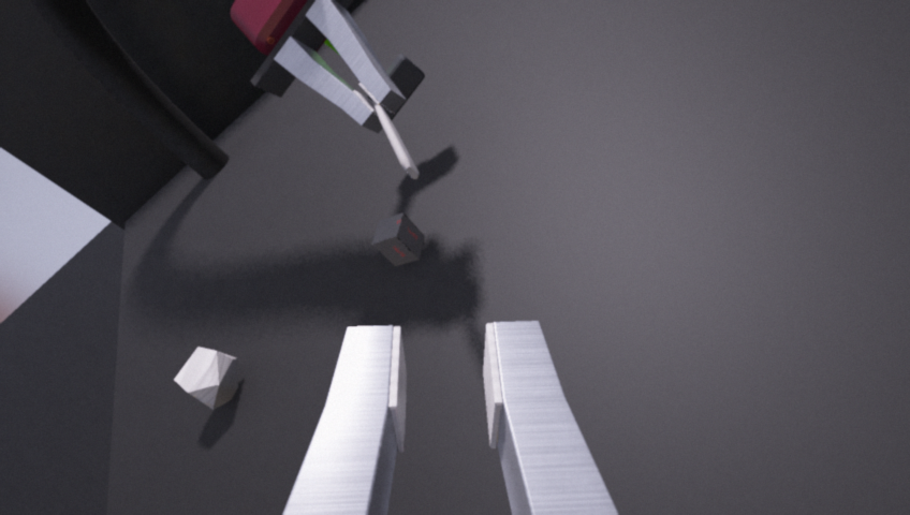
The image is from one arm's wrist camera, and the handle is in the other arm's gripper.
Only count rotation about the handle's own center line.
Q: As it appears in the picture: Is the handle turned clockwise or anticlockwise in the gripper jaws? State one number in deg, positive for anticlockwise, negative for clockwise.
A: -13

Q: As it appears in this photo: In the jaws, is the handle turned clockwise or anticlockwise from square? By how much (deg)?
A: 13 degrees clockwise

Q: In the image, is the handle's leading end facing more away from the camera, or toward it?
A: Toward

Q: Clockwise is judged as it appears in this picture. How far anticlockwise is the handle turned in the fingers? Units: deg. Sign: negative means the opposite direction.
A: -13

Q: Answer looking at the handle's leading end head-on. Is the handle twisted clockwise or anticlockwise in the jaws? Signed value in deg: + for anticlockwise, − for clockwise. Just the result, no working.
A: -13
